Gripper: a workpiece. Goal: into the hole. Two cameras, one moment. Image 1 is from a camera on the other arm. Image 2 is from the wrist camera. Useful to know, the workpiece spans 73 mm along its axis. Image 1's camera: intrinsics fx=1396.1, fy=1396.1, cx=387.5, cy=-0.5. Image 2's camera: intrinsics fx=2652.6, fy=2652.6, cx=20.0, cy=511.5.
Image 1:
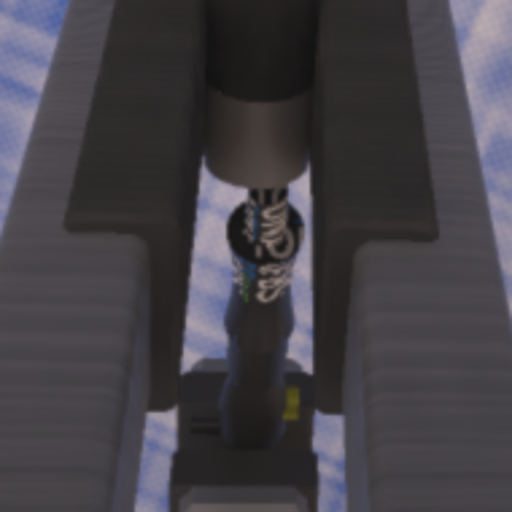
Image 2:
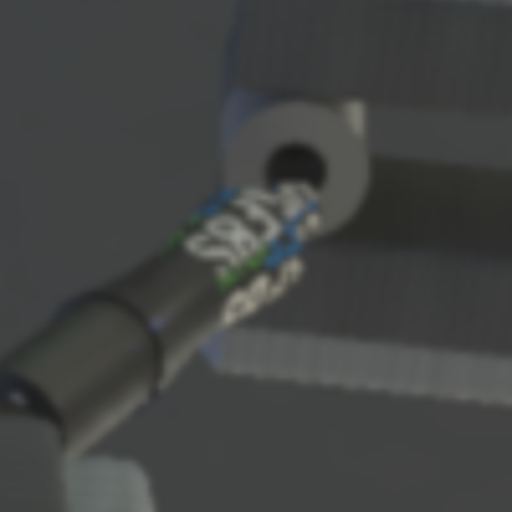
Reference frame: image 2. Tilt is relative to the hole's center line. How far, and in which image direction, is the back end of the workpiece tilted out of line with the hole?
24° to the left

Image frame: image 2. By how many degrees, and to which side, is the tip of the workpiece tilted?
24° to the right

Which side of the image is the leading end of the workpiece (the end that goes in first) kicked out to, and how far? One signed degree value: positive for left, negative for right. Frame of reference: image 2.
-24°

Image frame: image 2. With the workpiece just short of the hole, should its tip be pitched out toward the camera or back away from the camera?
Out toward the camera

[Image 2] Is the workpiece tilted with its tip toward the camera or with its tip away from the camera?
It's tilted 5° with its tip away from the camera.

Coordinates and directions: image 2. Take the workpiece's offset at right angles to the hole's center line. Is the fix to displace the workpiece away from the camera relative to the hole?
No

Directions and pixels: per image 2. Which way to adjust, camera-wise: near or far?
Near.
